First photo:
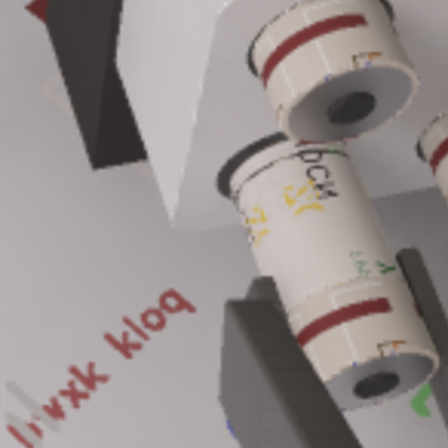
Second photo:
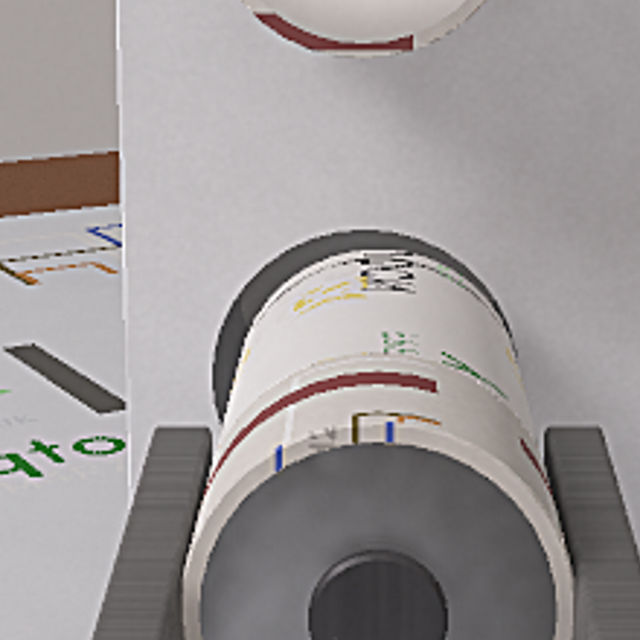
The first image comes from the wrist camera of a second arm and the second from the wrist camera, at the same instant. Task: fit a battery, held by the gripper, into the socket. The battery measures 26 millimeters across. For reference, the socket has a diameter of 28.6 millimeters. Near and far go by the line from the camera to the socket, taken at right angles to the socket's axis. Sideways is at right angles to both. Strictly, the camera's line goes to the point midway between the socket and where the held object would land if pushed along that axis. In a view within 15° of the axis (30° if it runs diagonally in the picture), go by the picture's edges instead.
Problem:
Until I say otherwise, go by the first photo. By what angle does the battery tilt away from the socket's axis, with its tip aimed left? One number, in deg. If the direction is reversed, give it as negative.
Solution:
0
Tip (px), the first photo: (288, 170)
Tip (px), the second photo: (378, 385)
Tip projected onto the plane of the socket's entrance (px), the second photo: (378, 381)
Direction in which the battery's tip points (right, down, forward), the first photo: [-0.19, -0.79, 0.58]
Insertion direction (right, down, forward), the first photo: [-0.19, -0.79, 0.58]
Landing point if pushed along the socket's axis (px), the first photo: (286, 165)
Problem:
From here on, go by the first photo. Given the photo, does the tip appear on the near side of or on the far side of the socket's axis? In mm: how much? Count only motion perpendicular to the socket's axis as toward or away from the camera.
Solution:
Far side, 0.6 mm
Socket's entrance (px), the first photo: (280, 165)
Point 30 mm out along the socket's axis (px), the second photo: (362, 494)
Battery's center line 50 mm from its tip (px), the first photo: (375, 382)
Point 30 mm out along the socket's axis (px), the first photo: (330, 288)
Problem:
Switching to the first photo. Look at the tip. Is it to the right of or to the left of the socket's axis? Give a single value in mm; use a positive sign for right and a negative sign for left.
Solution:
1.1
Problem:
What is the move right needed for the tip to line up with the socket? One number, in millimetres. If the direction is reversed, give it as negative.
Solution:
-1.1
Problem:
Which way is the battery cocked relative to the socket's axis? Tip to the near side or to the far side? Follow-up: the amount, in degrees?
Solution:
0 degrees
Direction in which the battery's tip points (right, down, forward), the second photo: [0.00, -0.18, 0.98]
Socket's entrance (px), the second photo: (365, 379)
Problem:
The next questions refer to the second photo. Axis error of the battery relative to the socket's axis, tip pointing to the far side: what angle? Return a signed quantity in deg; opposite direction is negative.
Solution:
0
